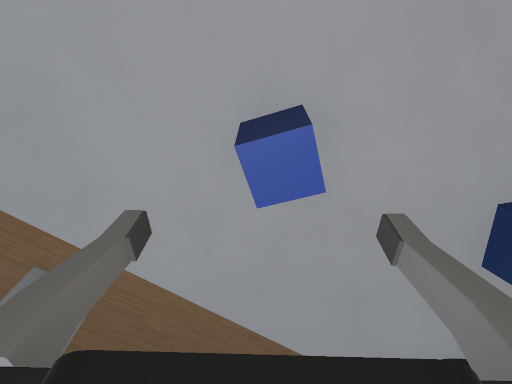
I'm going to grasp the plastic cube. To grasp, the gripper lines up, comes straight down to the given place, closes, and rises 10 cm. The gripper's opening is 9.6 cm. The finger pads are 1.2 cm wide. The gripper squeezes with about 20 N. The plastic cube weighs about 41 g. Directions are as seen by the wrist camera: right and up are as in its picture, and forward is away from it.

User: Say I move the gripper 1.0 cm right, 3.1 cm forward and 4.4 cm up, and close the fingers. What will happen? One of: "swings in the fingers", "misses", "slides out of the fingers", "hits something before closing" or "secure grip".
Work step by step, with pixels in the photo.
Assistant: Open fingertips: (190, 132) and (371, 133)
Their height above the table: 1.2 cm
Way in: clear.
The fingers overlap it by 2.4 cm from their tips.
Width at the pads: 3.8 cm
Once gripped, the pads press on it about 5° from head-on.
Weight: about 41 g
Center of mass: (280, 155), 1.2 cm horizontally from the middle of where it's gripped
The pads can hold that.
Answer: secure grip

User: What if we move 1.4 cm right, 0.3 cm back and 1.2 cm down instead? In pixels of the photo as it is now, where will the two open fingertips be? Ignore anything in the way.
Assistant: (181, 251) and (418, 255)

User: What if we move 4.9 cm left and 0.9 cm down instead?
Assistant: (34, 242) and (260, 246)
